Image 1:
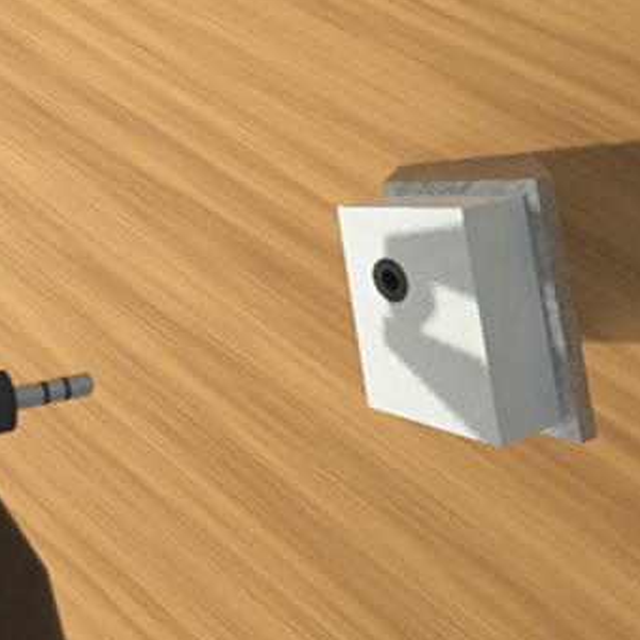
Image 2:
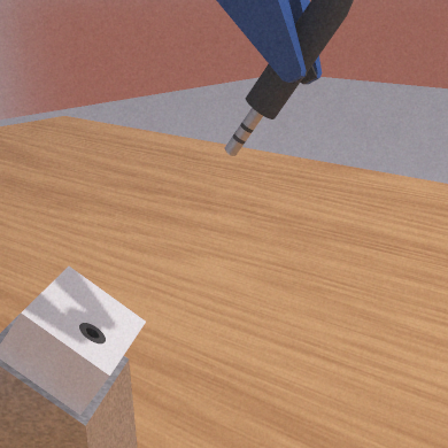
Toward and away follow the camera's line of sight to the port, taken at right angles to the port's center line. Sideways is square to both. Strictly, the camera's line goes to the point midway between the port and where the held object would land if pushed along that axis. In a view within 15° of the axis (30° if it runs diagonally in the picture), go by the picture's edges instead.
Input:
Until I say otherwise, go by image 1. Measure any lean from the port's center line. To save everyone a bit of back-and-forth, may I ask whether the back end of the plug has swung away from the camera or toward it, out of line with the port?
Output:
Toward

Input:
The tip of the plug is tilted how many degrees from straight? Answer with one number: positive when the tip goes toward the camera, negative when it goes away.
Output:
-2°

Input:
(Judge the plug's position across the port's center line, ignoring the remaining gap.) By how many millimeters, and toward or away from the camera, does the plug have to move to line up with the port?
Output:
2.6 mm toward the camera.

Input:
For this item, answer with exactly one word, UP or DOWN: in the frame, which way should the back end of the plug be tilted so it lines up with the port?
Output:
DOWN

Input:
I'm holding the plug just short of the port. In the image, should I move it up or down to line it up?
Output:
up

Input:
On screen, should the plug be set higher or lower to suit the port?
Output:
higher
